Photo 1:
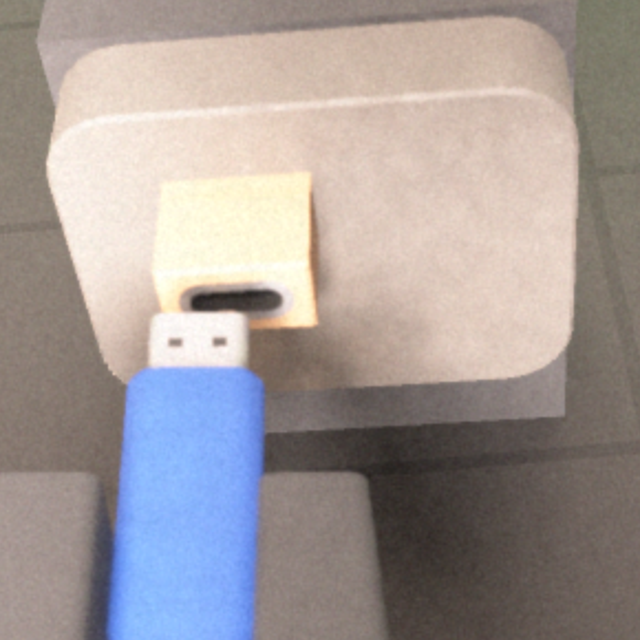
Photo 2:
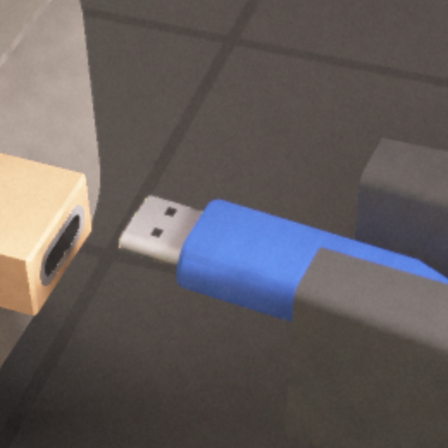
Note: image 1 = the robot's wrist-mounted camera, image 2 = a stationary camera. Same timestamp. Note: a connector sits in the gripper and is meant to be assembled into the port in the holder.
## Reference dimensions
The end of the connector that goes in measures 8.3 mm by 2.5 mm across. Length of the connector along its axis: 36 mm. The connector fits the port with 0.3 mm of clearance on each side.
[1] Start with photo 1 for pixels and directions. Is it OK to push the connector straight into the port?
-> Not yet. Swing the connector's tail end 4° toward the camera, pivoting on its tip. Roll it 5° counterclockwise, as seen from its tail end. Move the connector 3 mm right and 8 mm away from the camera. Then guide it straight in.
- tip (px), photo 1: [200, 320]
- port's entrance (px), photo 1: [236, 301]
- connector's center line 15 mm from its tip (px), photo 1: [192, 468]
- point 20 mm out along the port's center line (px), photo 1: [225, 471]
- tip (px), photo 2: [134, 222]
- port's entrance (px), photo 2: [62, 244]
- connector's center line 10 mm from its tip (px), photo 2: [222, 249]
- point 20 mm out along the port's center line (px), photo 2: [231, 289]
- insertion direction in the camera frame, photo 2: [-0.94, -0.22, 0.27]
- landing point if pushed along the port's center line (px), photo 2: [48, 200]
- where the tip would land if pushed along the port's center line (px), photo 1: [206, 239]
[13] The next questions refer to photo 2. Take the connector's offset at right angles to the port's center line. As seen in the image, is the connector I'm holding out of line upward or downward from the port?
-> upward
